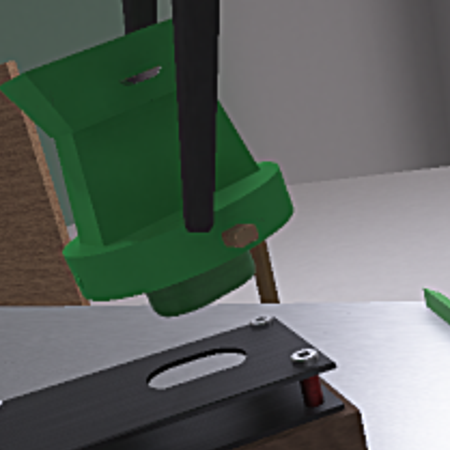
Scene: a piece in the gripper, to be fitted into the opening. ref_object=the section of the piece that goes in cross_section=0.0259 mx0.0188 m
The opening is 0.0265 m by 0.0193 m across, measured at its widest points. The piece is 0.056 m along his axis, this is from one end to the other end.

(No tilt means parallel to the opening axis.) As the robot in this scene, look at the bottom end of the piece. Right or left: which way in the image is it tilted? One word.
right
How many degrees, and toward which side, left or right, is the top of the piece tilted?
8 degrees, left
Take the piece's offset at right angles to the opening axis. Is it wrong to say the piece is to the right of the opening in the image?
No
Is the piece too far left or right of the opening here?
right
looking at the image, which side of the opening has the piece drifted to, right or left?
right
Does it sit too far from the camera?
No.
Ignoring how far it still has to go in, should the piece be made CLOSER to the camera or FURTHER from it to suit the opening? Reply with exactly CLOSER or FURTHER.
FURTHER
